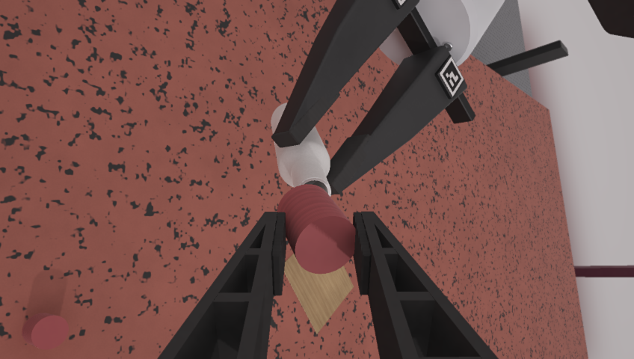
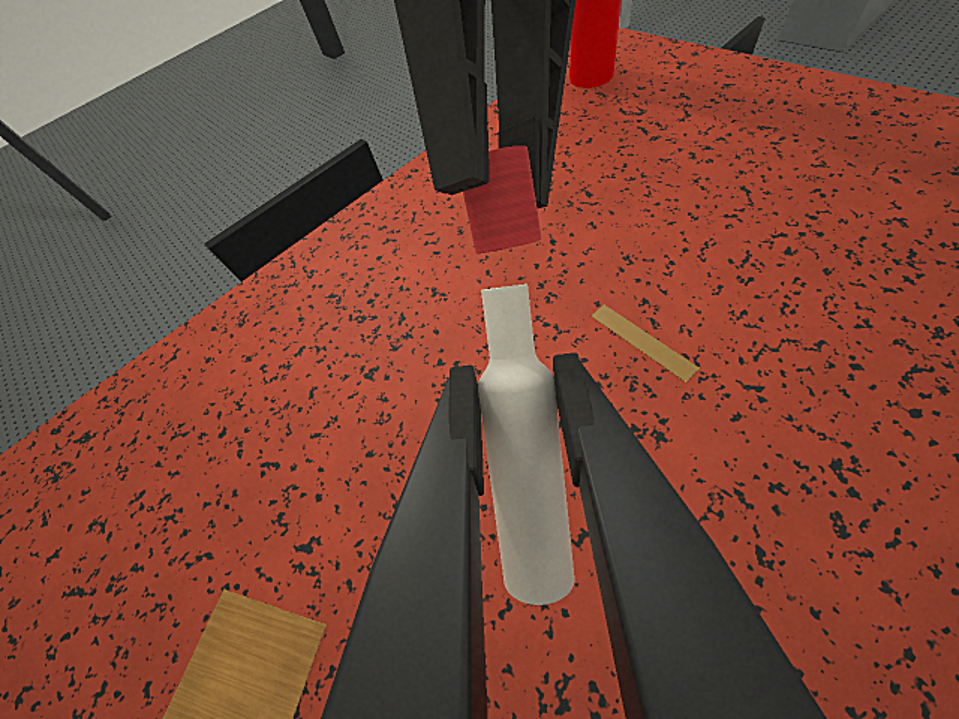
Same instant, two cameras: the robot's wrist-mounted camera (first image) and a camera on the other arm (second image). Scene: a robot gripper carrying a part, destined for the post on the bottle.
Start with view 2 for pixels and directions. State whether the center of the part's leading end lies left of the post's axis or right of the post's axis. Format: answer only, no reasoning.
Right
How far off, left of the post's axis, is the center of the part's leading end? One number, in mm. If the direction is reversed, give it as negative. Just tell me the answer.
-2.6
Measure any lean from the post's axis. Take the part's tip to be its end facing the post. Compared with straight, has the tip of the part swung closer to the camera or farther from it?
farther
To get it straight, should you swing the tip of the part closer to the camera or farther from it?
closer
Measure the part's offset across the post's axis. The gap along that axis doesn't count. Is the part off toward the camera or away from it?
away
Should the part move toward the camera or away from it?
toward
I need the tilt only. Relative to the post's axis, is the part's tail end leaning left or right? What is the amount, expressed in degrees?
4° left
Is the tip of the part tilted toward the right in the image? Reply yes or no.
yes
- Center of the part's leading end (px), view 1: x=304, y=209
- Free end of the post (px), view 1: x=313, y=193
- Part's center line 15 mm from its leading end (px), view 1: x=317, y=230
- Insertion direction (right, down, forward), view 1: [-0.15, -0.41, 0.90]
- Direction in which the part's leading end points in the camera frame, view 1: [-0.30, -0.37, 0.88]
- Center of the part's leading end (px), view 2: x=508, y=246
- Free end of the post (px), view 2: x=504, y=286
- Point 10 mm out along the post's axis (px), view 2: x=499, y=251
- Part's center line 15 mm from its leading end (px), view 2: x=498, y=192
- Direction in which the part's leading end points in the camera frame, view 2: [0.21, 0.93, 0.30]
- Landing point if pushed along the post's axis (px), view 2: x=513, y=285
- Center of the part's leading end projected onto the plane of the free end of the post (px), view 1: x=300, y=195
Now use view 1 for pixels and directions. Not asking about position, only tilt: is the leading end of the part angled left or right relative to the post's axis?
Left
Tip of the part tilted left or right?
Left
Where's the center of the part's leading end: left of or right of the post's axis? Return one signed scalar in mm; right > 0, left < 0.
-4.7
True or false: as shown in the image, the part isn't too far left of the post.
False
